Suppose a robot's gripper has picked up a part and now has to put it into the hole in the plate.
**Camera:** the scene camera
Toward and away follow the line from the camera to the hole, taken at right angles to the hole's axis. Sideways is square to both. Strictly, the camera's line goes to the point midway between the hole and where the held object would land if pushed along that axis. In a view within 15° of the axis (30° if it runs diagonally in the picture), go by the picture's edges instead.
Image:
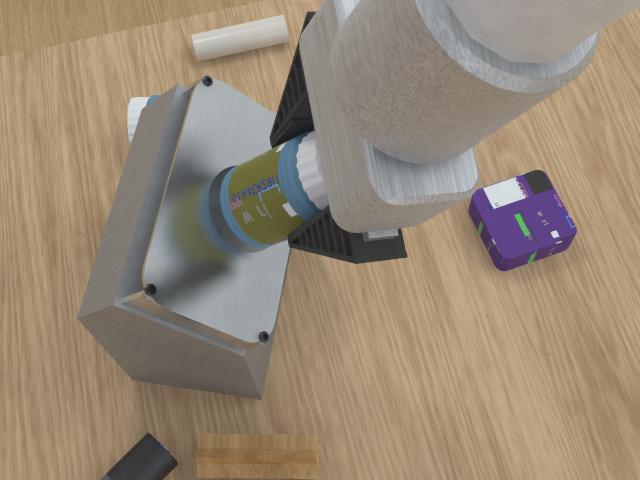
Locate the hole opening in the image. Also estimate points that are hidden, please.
[246, 208]
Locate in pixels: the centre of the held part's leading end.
[251, 207]
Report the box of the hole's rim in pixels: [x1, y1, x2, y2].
[208, 165, 281, 252]
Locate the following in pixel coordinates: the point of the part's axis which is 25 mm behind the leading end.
[284, 193]
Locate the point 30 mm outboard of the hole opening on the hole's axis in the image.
[282, 192]
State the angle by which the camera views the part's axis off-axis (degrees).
45.0°
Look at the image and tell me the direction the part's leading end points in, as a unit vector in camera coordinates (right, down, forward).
[-0.71, 0.25, 0.66]
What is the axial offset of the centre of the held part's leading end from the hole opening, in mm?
2.9 mm
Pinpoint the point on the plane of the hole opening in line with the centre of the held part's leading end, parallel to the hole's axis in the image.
[248, 208]
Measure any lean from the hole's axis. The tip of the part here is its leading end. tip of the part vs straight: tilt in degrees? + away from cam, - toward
-5.2°
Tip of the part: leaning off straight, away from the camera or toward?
Toward
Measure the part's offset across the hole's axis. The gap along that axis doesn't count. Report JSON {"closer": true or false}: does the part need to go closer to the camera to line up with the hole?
{"closer": true}
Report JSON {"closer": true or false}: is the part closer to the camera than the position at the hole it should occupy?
{"closer": false}
